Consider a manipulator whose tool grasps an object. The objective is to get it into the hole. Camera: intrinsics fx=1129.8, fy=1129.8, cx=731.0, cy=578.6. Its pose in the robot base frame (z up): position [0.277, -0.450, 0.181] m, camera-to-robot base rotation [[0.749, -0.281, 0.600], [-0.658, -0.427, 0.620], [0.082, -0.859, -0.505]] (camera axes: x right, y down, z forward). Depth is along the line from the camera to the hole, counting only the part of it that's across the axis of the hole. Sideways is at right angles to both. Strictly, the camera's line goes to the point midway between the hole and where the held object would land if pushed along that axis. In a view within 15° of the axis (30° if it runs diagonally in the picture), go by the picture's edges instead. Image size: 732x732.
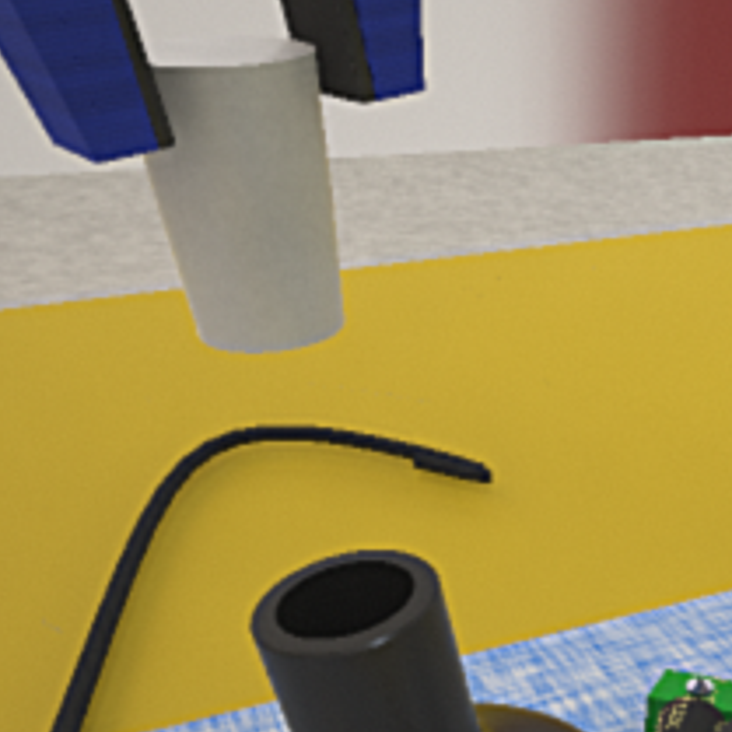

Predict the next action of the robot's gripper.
Swing the object's tail end 6° left, pivoting on its tip. Shift the object 0.13 cm left and 0.45 cm farther from the camera. Then push it straight in.
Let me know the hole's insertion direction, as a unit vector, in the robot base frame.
[0.16, -0.05, -0.99]
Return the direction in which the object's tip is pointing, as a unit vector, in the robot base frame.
[0.08, 0.01, -1.00]
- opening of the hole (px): (345, 598)
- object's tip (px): (273, 326)
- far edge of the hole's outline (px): (335, 565)
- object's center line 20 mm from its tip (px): (223, 84)
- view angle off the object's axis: 70°
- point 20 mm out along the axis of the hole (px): (290, 430)
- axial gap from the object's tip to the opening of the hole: 3.18 cm
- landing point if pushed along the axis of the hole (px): (365, 615)
